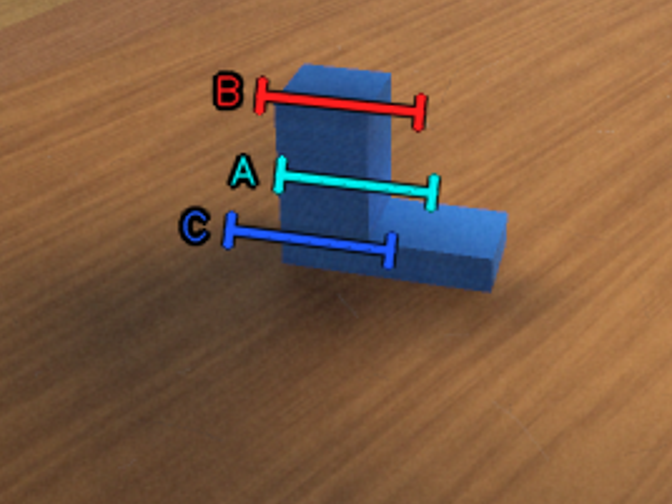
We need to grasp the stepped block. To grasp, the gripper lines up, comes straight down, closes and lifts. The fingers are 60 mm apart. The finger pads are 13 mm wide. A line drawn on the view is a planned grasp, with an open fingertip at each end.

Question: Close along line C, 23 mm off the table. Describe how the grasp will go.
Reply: The fingers miss it, and close on air.
